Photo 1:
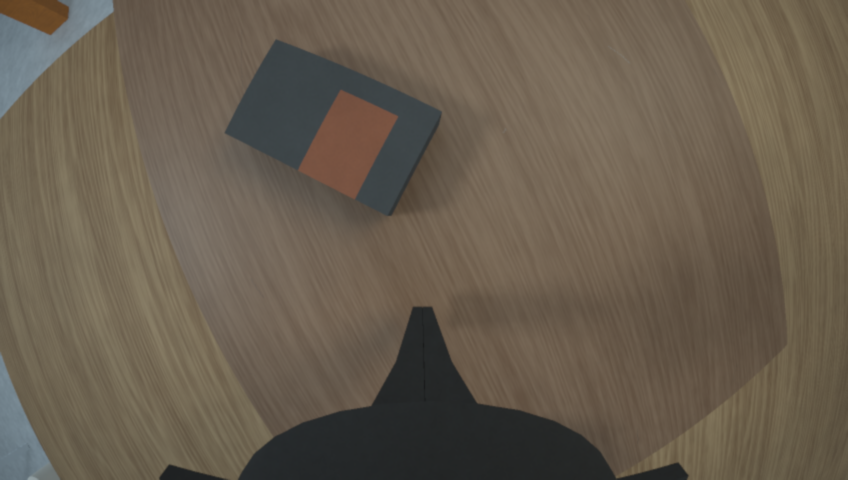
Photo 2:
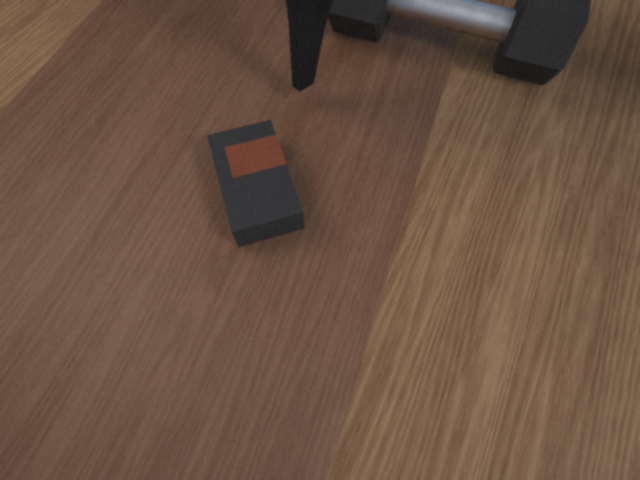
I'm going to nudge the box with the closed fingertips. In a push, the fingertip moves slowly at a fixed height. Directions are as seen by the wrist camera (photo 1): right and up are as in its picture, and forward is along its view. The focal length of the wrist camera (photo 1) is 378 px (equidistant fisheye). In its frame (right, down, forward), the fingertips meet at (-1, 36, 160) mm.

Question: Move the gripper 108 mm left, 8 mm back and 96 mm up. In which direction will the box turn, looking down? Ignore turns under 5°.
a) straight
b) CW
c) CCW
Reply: a

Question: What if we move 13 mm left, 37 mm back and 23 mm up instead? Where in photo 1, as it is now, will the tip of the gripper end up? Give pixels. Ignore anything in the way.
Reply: (382, 277)

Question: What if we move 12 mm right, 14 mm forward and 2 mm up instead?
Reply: (448, 312)

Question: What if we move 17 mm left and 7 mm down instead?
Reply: (382, 338)

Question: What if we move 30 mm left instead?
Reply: (352, 321)
